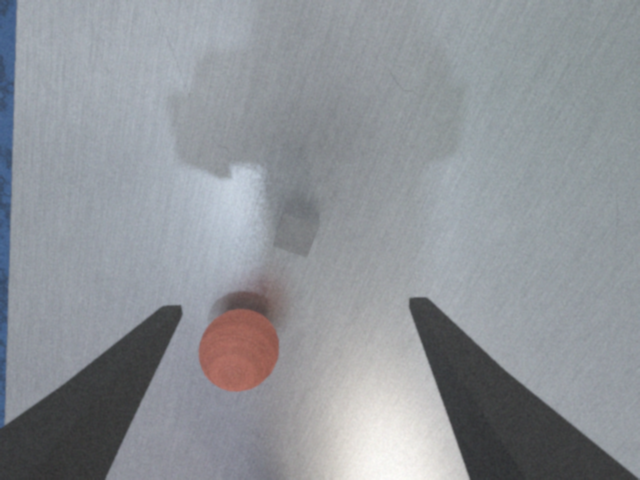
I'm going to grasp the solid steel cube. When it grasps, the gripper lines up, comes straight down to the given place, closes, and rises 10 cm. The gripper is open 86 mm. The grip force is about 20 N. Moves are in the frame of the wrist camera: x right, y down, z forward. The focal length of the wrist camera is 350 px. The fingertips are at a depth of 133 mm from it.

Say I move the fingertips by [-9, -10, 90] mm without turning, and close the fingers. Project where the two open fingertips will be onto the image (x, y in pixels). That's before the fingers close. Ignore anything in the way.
[223, 264] and [359, 260]

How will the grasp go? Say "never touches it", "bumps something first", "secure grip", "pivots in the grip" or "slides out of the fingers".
never touches it

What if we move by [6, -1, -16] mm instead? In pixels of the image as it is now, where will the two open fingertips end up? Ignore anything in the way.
[181, 314] and [439, 306]

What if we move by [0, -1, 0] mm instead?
[182, 307] and [409, 300]
